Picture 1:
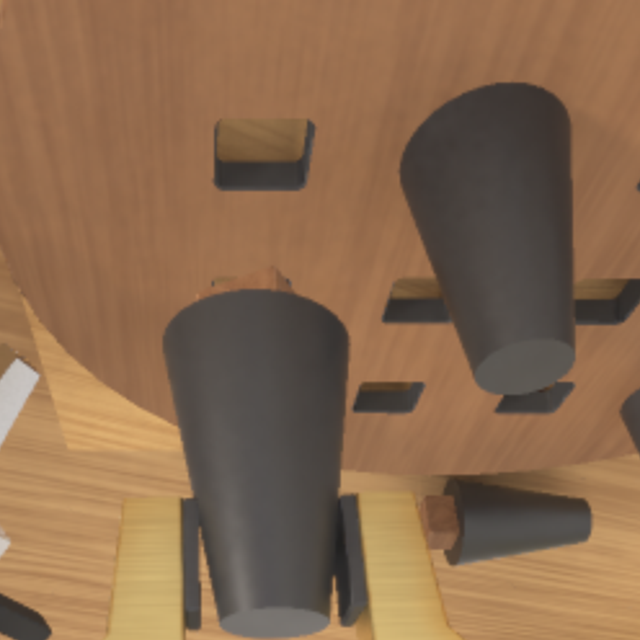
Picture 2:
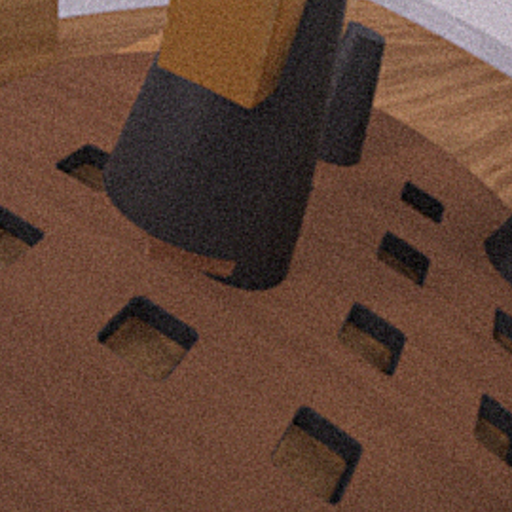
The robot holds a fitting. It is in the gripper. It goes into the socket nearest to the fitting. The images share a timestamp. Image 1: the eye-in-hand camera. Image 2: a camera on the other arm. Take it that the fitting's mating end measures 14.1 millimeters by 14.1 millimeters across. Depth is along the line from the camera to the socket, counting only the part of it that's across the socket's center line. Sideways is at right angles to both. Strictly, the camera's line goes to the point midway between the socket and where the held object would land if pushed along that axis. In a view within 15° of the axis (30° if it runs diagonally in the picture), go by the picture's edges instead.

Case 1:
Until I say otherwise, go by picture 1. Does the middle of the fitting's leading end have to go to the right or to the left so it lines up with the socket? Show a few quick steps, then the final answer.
Tip at (253, 300), socket at (262, 156)
Gap along the axis ≈ 29.9 mm
Pushed straight in, it lands at (249, 163)
Its miss has a component of 13.6 px to the left
Scale that way ≈ 5.67 px/mm
Offset = 13.6 / 5.67 = 2.4 mm
Answer: Right

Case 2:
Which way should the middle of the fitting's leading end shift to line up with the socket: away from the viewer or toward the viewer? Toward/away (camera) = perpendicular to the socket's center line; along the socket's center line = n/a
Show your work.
Picture 1: tip at (253, 300), socket at (262, 156)
Picture 2: tip at (188, 240), socket at (149, 336)
Let g be the gap along the axis, d the offset away from picture 1's camera, and s the offset to the right in picture 1
s ≈ -2.4 mm
In picture 1 it looks 22.1 mm out along the axis: 0.71 g + 0.71 d + 0.01 s = 22.1
In picture 2 it looks 0.8 mm across the axis (right is positive): 0.98 d + 0.21 s = 0.8
Solving: g = 29.8 mm, d = 1.3 mm
Answer: Toward

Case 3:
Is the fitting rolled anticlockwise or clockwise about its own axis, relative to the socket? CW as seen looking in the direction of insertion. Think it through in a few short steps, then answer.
Across its tip, its midline runs from (216, 313) to (291, 288)
Matched to the socket, that would run from (212, 301) to (294, 300)
So it's rolled about 28° anticlockwise
Answer: Anticlockwise

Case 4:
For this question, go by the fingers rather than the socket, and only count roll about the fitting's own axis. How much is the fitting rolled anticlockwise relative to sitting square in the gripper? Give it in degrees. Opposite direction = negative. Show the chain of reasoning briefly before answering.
Across its tip, its midline runs from (216, 313) to (291, 288)
Square in the fingers, that would run from (212, 301) to (294, 300)
So it's rolled about 28° anticlockwise
Answer: 28
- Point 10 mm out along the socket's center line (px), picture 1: (264, 200)
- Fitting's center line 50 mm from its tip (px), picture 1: (273, 602)
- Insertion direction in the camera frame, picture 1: [0.00, -0.89, 0.46]
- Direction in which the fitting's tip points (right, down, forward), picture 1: [-0.03, -0.89, 0.46]
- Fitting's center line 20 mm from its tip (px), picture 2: (224, 139)
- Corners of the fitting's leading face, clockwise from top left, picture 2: (152, 207), (225, 225), (227, 277), (147, 258)
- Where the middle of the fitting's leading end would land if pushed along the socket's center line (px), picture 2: (149, 346)
